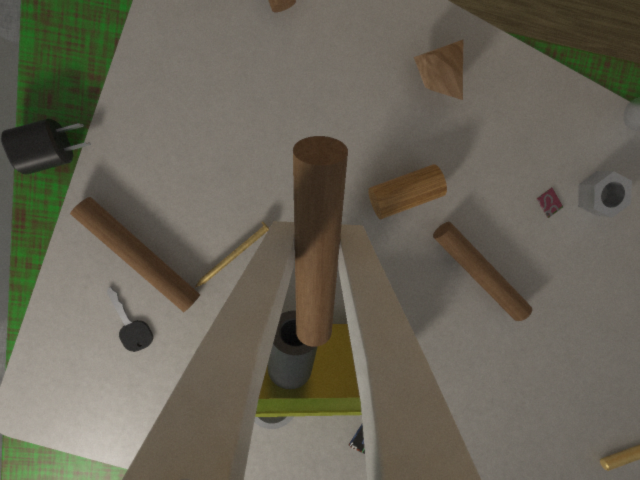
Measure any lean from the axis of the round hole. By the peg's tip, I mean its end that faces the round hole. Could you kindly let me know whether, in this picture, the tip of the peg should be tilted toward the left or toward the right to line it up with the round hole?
The tip should be tilted toward the left.

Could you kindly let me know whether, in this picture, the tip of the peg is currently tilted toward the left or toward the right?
The tip is tilted toward the right.

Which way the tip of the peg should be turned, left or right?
It should be turned to the left.

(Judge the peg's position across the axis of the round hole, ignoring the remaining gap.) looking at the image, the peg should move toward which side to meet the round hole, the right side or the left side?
the left side

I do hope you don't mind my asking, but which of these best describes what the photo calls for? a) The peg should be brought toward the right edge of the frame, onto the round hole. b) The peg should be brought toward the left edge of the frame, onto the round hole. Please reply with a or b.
b

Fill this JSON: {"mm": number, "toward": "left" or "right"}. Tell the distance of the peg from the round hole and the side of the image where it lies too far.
{"mm": 10.2, "toward": "right"}

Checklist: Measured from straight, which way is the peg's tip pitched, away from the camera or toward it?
The tip is pitched 2° toward the camera.

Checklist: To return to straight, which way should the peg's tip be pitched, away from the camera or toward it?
The tip should be pitched 2° away from the camera.

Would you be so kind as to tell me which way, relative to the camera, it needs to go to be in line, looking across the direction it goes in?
Away from the camera

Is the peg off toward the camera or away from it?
toward

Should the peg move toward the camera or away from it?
away
